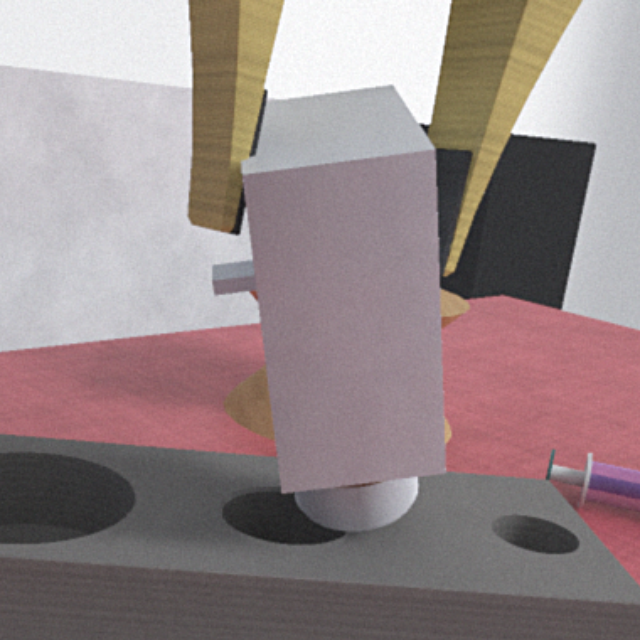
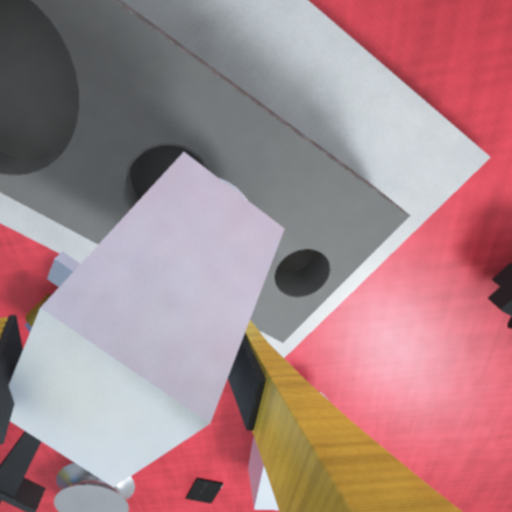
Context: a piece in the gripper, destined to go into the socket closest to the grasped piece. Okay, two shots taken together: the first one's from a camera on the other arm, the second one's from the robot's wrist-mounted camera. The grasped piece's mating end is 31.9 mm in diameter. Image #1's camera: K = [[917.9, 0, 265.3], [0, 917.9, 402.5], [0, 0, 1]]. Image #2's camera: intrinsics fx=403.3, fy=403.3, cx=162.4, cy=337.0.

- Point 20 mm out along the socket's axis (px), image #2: [165, 211]
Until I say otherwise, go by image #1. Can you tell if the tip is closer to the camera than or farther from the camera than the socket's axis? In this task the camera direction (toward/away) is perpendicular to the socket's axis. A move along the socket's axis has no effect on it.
Farther
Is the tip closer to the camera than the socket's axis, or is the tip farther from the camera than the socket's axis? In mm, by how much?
Farther, 5.0 mm
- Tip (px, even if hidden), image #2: [211, 218]
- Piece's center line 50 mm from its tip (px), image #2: [162, 294]
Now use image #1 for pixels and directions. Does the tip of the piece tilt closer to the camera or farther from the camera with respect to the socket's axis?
Farther
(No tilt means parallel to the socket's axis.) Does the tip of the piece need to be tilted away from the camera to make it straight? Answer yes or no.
no
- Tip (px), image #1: [356, 492]
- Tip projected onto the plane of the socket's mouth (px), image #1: [352, 515]
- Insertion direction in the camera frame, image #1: [-0.11, 0.95, 0.31]
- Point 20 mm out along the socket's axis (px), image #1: [294, 441]
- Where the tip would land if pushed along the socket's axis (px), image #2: [210, 211]
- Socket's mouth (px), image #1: [285, 513]
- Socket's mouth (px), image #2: [167, 192]
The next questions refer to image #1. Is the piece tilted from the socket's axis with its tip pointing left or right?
Right
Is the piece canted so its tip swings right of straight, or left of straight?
Right
